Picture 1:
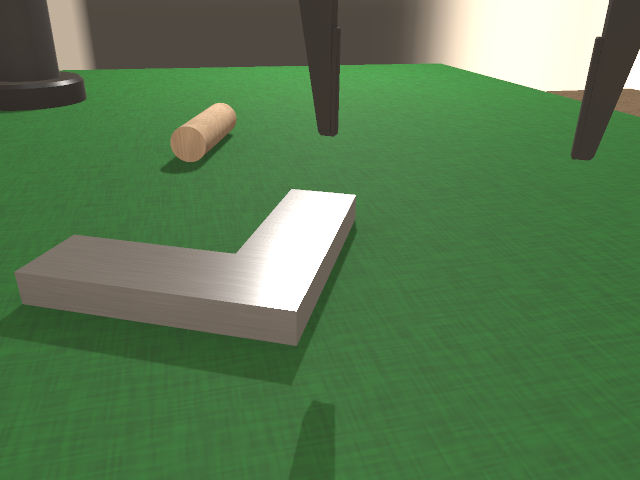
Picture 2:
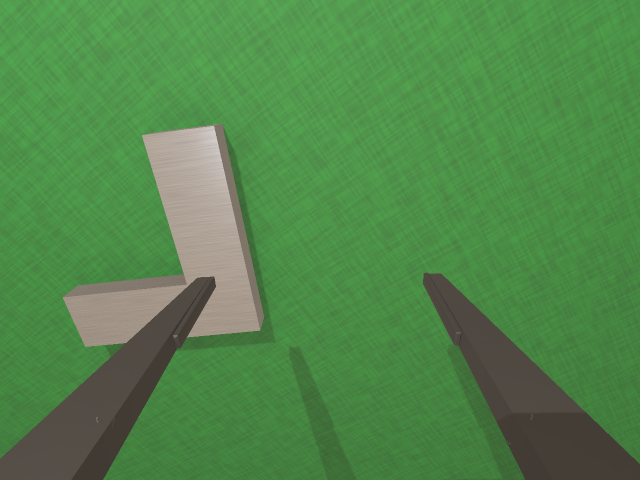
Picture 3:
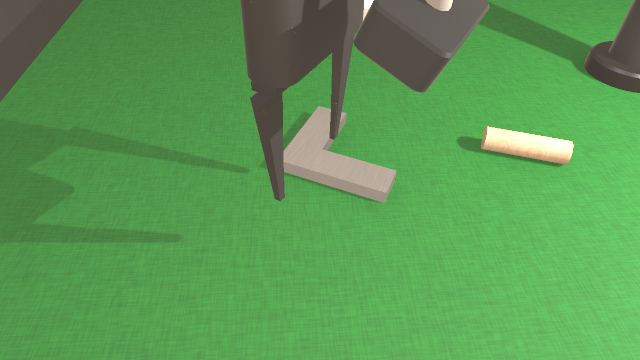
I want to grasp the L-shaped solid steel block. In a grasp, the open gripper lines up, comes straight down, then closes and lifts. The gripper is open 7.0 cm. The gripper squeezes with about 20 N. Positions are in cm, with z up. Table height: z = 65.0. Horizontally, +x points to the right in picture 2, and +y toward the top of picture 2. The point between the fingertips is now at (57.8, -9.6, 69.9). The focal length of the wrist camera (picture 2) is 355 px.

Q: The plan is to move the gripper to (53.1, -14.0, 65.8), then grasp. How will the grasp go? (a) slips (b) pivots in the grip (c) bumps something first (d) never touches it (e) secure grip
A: c

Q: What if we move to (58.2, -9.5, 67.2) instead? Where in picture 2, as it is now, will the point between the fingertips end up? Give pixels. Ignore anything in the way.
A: (329, 246)

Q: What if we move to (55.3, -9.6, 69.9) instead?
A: (245, 279)

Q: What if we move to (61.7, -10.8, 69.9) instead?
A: (430, 311)

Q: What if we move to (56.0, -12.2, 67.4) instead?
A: (277, 305)

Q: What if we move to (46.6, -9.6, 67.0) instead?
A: (51, 243)

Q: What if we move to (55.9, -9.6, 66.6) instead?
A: (275, 242)

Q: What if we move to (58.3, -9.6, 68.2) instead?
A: (334, 258)
